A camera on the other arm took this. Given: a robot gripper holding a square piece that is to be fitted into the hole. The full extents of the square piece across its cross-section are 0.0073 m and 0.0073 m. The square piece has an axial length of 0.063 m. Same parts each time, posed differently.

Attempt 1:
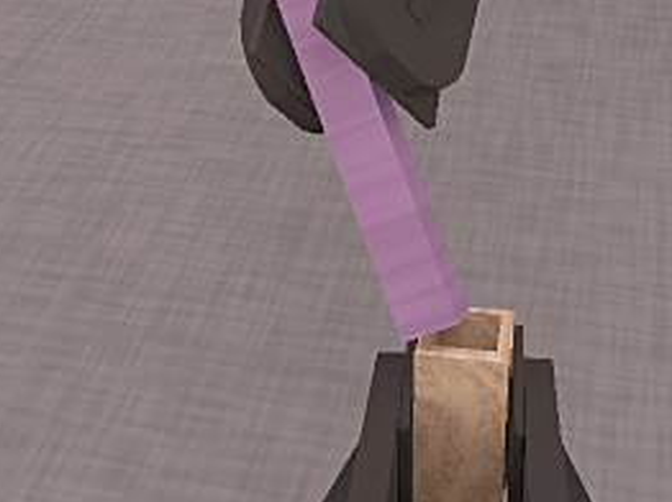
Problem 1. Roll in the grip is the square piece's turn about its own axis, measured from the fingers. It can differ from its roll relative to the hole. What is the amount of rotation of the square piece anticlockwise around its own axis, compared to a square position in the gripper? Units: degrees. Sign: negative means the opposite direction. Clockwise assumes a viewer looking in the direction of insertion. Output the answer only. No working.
19

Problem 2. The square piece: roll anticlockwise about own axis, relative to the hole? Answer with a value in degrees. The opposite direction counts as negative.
-1

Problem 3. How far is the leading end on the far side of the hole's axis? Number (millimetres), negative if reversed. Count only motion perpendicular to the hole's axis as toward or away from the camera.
-3.6

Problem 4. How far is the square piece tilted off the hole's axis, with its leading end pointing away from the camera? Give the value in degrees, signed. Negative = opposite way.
-21
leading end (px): (436, 325)

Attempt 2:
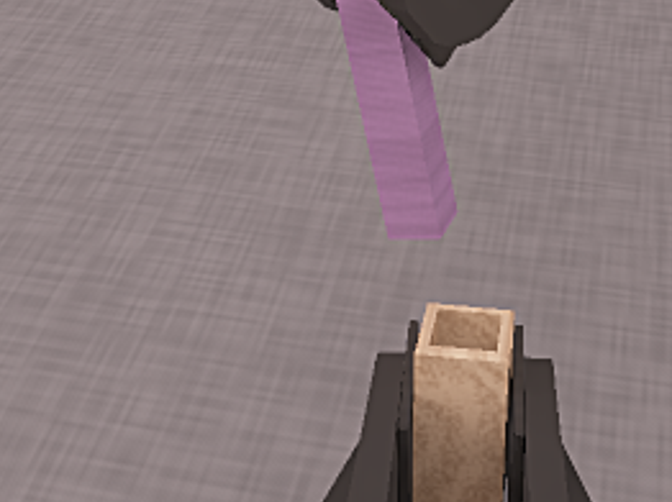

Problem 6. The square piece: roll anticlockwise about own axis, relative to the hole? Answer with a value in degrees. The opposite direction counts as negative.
-11

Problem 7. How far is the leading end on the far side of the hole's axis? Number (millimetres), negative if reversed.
11.1

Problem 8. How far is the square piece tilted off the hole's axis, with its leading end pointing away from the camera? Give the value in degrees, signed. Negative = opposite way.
-1
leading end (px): (423, 225)

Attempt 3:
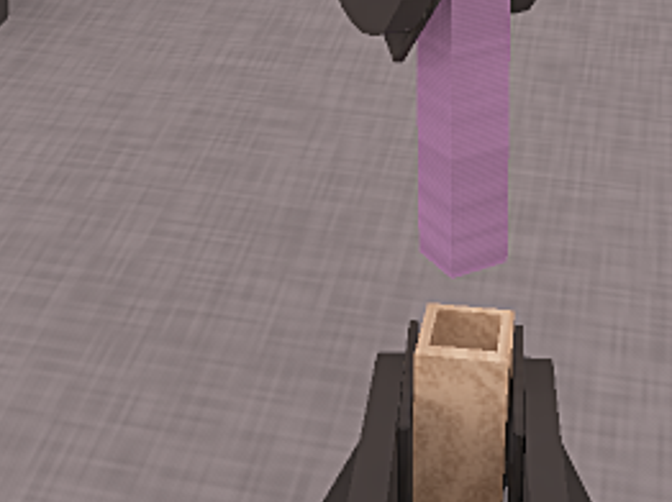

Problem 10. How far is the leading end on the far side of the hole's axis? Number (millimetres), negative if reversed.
-7.3

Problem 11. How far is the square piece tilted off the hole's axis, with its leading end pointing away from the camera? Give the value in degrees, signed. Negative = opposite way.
0
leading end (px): (462, 256)

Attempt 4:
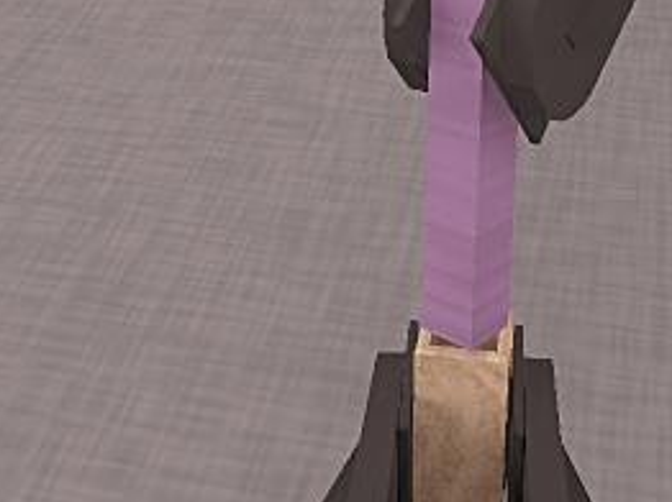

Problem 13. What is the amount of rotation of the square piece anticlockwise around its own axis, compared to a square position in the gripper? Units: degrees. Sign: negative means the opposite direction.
-8

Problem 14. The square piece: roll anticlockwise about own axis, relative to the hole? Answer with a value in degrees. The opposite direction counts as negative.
-32

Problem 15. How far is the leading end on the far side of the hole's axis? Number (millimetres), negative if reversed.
-5.4

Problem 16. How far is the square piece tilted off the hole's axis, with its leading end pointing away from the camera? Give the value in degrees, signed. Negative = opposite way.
-2
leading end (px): (465, 327)

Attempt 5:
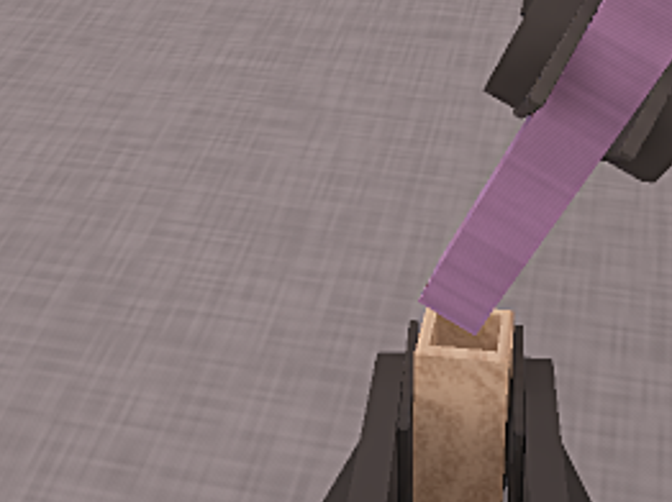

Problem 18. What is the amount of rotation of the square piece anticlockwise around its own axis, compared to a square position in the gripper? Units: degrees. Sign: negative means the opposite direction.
0

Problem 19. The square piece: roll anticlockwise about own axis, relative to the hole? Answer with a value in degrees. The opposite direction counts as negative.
-11

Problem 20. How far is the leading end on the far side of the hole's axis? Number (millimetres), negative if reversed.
-10.2

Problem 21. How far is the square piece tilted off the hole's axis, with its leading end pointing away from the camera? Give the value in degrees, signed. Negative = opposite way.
25
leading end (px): (458, 294)

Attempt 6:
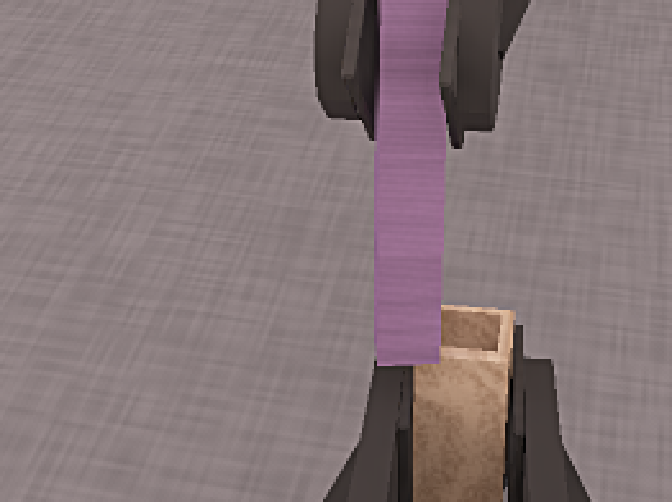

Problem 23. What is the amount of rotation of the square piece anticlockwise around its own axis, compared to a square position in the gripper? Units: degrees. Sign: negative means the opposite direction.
14

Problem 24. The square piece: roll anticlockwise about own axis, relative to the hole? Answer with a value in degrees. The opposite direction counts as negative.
14

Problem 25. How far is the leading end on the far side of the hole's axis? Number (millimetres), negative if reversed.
-5.3

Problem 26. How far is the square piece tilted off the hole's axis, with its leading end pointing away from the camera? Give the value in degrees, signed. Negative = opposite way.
0
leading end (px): (406, 346)

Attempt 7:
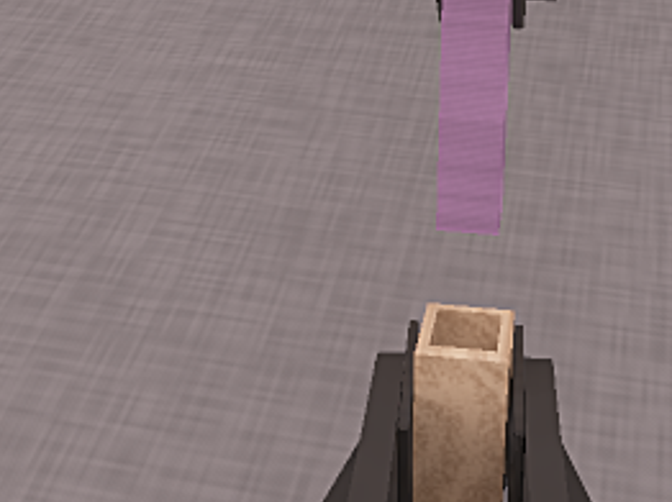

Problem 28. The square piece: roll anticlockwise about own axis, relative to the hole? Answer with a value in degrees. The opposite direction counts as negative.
0

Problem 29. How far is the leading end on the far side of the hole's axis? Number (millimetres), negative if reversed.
0.0

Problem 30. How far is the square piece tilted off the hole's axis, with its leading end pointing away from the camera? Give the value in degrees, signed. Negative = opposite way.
0
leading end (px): (470, 218)

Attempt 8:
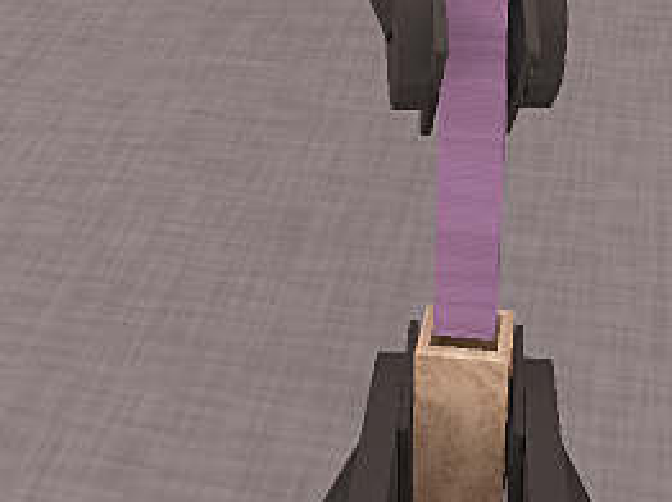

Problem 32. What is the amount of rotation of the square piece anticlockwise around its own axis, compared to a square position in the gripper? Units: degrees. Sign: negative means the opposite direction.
-13

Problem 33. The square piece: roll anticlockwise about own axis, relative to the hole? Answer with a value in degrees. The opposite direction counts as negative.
0

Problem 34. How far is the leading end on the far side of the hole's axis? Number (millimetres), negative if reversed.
-0.1

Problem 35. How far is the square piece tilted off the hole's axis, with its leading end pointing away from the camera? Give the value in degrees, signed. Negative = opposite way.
0
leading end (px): (466, 320)
